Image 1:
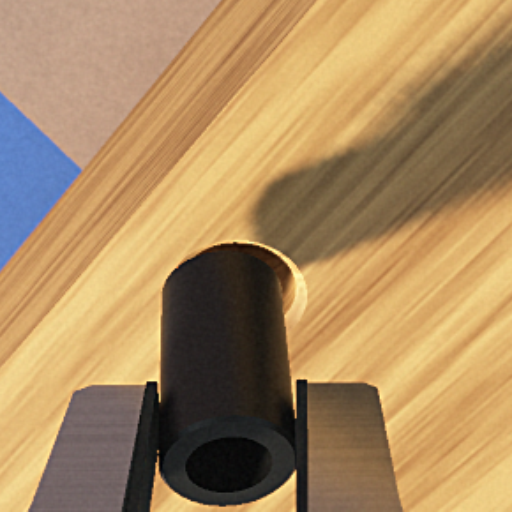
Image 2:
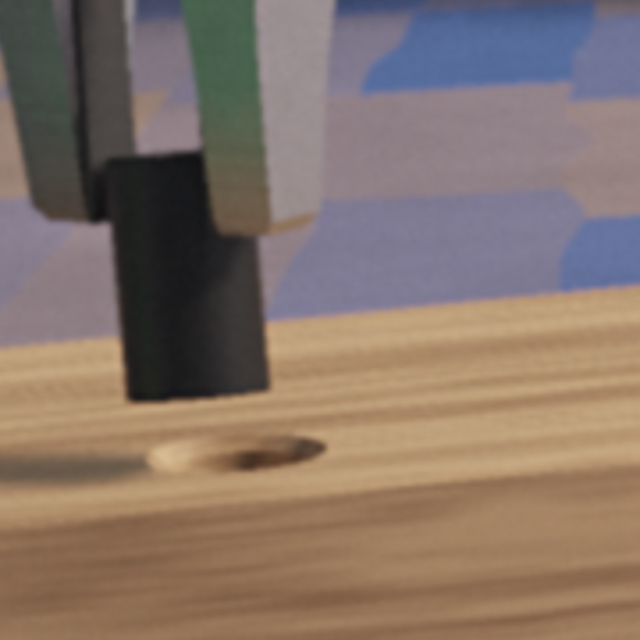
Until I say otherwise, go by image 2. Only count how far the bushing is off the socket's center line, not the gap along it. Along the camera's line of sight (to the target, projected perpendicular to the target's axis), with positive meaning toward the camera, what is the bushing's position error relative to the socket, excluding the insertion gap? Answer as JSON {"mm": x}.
{"mm": 3.7}

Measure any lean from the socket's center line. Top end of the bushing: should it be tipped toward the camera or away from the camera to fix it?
toward

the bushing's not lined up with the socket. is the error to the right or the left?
to the left

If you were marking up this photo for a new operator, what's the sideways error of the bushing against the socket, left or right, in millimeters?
Left, 2.2 mm
